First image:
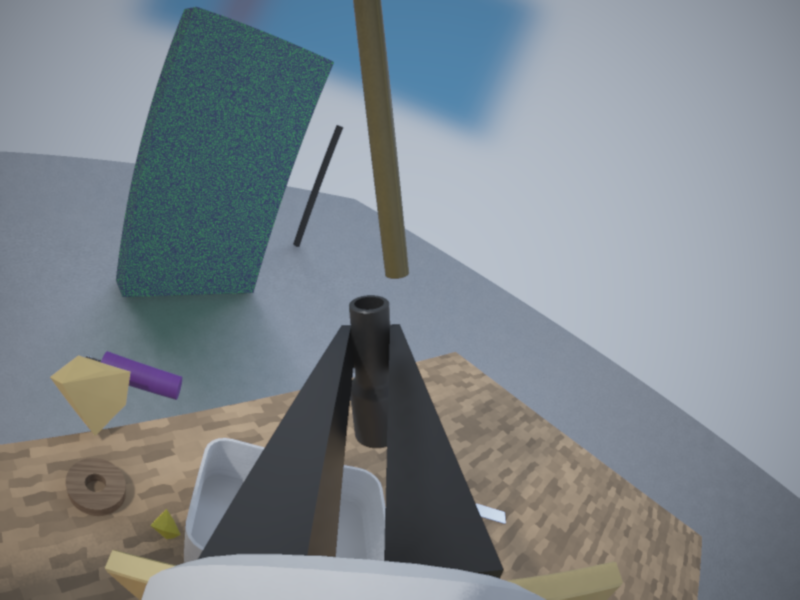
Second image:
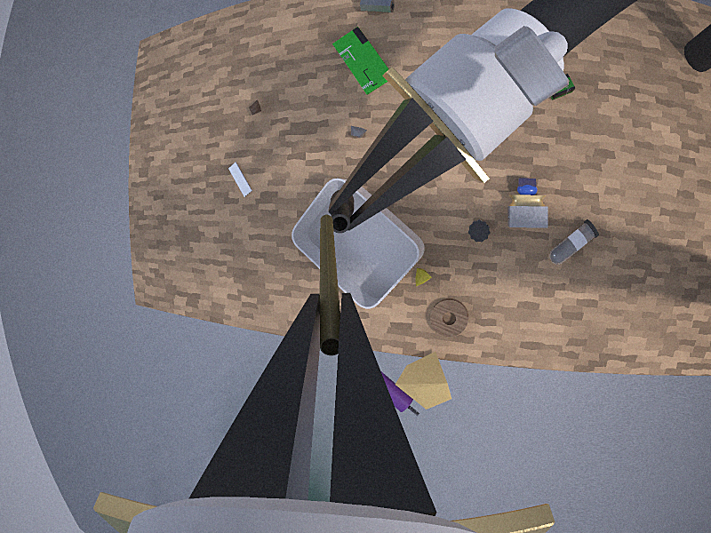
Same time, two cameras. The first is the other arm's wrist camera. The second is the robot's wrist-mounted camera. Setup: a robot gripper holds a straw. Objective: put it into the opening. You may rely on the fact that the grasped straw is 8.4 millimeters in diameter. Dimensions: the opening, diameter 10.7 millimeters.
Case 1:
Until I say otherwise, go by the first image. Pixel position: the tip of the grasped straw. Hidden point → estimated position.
[397, 273]

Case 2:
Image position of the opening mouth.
[369, 303]

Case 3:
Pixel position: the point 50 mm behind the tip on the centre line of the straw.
[381, 127]

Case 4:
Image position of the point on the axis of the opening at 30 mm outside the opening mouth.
[364, 220]

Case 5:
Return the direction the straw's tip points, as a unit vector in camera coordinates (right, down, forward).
[0.10, 0.89, 0.46]

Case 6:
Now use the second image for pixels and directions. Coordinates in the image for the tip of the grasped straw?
[326, 220]

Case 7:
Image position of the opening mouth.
[339, 223]

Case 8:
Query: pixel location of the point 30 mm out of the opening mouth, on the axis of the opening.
[338, 239]

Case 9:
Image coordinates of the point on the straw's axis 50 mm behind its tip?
[327, 251]

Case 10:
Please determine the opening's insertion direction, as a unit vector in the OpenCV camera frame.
[0.00, -0.43, 0.90]

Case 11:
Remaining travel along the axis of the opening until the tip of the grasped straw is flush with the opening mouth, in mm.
10 mm

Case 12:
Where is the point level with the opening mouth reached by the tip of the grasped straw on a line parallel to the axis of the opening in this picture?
[327, 216]

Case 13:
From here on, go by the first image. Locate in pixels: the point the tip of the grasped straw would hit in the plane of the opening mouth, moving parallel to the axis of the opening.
[397, 299]

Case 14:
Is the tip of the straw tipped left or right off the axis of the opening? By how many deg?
right, 4°

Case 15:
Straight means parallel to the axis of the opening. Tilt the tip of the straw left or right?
Left

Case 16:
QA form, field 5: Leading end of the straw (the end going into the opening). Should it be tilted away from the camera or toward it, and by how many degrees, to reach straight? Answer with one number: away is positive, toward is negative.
-2°

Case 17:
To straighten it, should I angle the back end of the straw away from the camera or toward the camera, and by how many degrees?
Away from the camera, 2 degrees

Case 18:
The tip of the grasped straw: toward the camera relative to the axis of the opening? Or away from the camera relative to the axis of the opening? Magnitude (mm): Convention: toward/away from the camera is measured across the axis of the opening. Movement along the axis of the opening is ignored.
away, 2 mm
